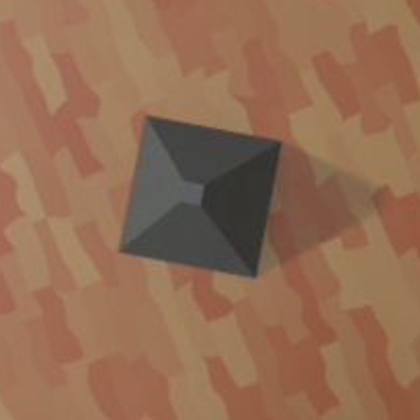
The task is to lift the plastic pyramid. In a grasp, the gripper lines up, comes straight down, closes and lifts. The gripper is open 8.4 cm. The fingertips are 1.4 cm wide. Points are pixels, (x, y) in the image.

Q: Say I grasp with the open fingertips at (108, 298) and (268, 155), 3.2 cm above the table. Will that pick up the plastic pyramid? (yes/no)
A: no
